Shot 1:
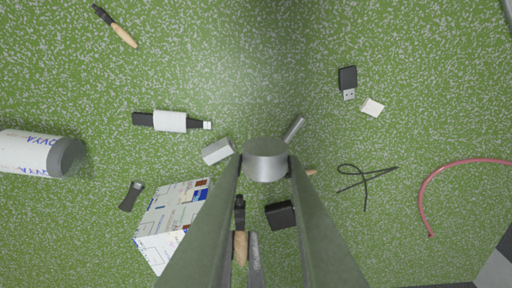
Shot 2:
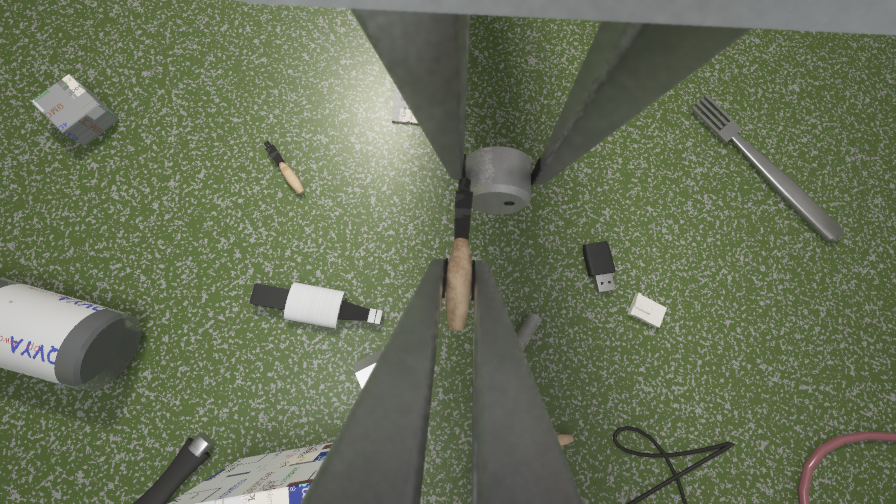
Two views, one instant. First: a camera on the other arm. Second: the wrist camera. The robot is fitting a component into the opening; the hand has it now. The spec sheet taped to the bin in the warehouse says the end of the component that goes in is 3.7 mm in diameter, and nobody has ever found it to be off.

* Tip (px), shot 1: (239, 196)
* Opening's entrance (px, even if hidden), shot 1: (272, 173)
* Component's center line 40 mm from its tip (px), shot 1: (241, 255)
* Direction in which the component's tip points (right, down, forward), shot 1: [0.01, -0.91, -0.42]
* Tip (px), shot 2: (464, 180)
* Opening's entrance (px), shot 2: (509, 203)
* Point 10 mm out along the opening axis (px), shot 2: (508, 230)
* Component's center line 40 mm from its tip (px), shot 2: (457, 309)
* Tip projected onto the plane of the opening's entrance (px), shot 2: (465, 176)
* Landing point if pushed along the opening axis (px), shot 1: (239, 193)

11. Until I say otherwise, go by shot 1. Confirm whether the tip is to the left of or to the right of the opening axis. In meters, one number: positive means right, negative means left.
-0.0167

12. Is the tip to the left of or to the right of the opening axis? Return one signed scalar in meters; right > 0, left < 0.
-0.0167

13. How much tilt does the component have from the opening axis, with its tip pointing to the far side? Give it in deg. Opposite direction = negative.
0

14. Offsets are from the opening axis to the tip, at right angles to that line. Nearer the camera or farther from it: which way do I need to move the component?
Farther from it.

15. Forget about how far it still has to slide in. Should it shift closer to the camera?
No
